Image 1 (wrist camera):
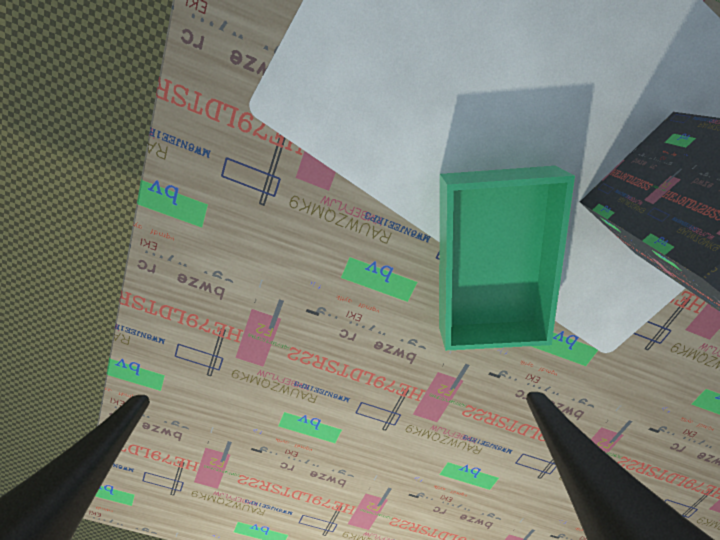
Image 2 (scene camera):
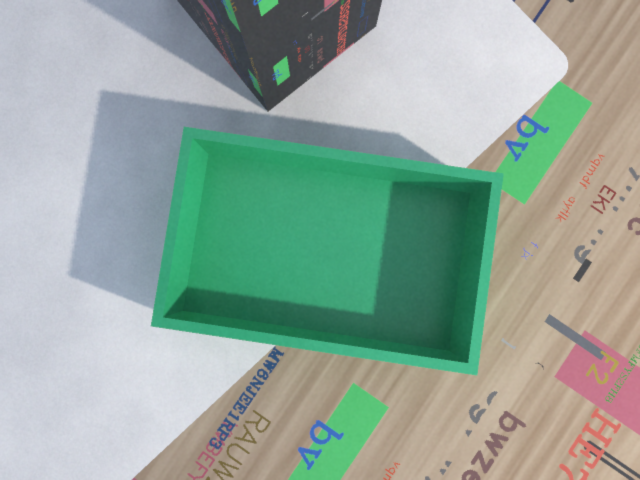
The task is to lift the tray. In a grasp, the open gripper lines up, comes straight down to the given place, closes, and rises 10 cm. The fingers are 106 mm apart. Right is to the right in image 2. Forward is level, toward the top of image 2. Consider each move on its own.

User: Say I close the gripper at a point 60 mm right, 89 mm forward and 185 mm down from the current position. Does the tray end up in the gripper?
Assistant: Yes

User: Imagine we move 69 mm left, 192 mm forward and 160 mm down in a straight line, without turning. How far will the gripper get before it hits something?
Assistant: All the way

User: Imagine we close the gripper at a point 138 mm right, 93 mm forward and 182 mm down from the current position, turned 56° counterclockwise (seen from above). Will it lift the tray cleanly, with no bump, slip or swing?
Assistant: No.

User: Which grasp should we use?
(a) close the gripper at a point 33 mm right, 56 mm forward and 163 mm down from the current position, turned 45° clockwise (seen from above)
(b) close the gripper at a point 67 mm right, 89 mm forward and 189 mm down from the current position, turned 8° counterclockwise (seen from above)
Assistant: (b)

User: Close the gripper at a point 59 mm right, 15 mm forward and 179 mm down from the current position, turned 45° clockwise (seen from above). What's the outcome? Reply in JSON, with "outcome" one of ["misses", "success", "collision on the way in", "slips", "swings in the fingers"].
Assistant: {"outcome": "collision on the way in"}

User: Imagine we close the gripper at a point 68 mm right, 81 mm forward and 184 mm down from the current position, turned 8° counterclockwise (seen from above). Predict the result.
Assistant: It's held firmly, and lifts cleanly.

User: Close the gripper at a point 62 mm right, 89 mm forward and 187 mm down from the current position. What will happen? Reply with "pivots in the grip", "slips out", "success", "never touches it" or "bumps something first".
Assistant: success

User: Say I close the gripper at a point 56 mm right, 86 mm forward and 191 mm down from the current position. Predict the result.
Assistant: It's held firmly, and lifts cleanly.
